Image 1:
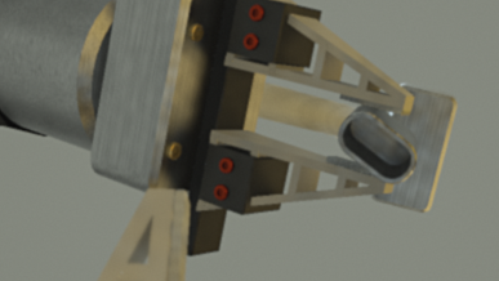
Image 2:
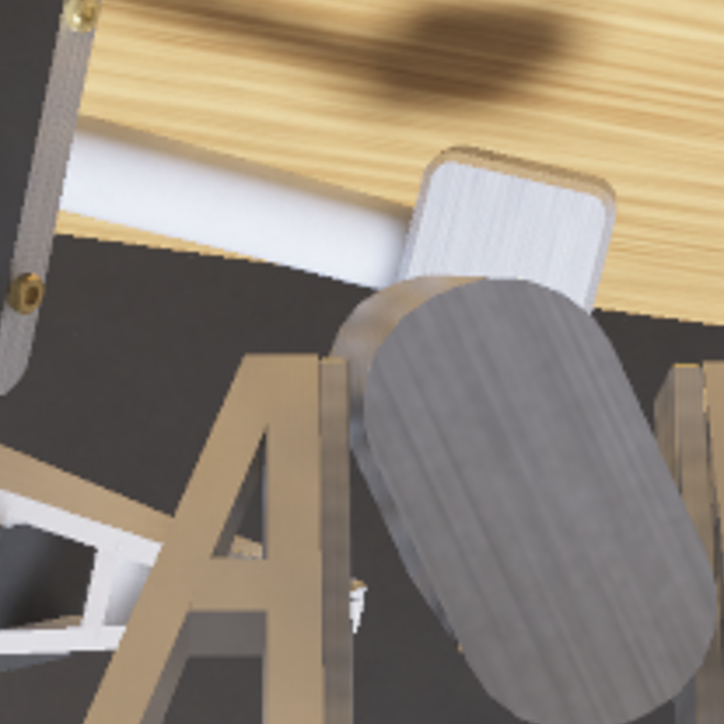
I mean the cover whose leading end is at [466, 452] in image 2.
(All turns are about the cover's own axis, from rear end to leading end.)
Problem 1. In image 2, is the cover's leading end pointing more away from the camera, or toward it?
away
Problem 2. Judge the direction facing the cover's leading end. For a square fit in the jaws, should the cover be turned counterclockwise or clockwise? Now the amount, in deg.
26 degrees counterclockwise
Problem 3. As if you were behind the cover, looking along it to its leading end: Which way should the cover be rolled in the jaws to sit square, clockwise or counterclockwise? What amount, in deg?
26 degrees clockwise
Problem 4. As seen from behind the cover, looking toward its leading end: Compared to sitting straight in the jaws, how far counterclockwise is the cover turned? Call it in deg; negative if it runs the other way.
+26
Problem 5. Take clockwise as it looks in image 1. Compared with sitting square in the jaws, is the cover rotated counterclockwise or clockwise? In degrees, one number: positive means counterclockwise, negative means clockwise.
-26
